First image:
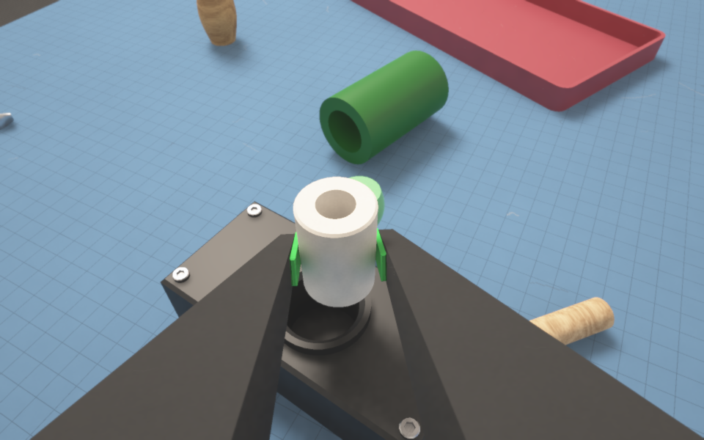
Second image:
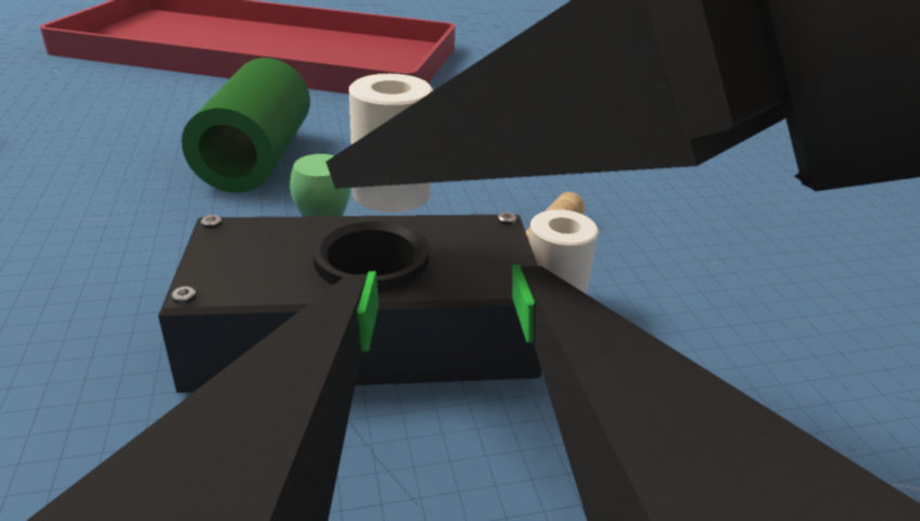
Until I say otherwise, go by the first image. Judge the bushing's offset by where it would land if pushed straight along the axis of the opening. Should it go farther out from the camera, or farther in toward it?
Farther out from the camera, 1.7 mm.
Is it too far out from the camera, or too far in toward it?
Too far in toward the camera, 1.7 mm.
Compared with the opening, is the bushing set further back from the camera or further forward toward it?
Further forward
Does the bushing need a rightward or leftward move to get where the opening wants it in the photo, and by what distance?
Leftward, 6.3 mm
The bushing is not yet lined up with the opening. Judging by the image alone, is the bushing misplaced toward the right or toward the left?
Toward the right
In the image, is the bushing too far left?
No
